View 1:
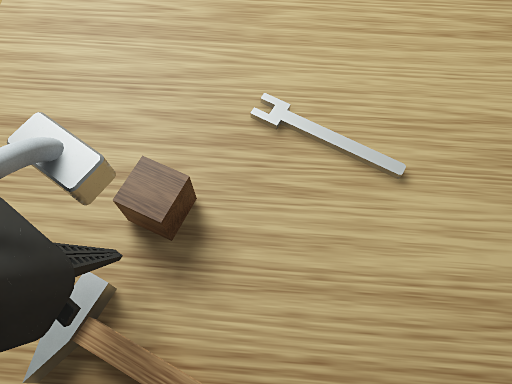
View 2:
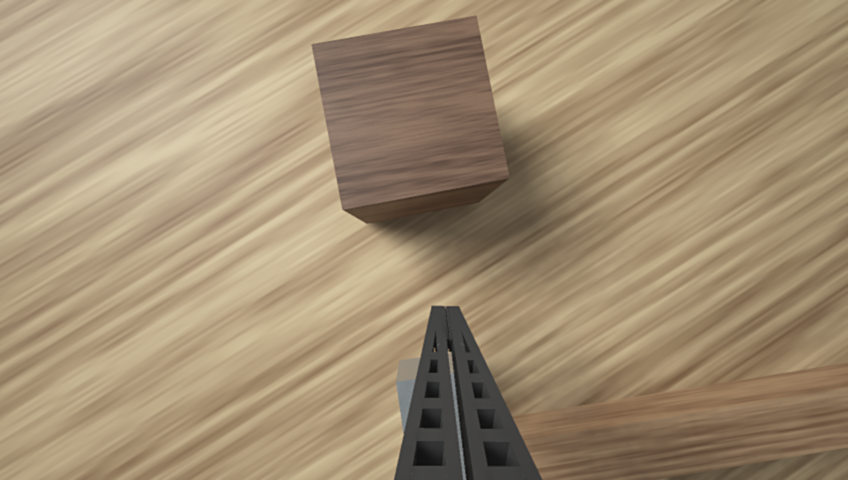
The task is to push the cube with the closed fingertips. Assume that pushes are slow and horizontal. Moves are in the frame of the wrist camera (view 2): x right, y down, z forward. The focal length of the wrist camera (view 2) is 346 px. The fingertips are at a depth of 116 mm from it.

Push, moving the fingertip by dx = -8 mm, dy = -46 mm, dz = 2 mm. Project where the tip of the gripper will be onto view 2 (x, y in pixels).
(420, 174)

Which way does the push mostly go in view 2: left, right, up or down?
up

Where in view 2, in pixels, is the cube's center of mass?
(411, 138)

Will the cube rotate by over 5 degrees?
No
